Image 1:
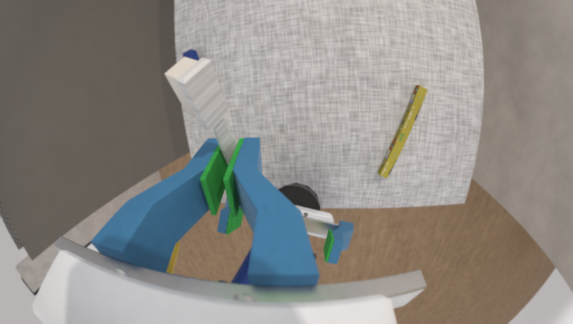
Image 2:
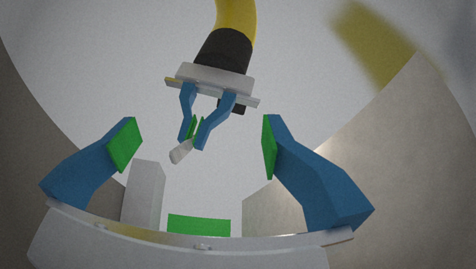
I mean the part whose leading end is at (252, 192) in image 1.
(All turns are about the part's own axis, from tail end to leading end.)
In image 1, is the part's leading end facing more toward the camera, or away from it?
Away
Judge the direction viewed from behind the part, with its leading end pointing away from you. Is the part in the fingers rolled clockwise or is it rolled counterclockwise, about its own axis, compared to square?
Clockwise
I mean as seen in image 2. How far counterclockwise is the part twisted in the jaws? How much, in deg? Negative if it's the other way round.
32
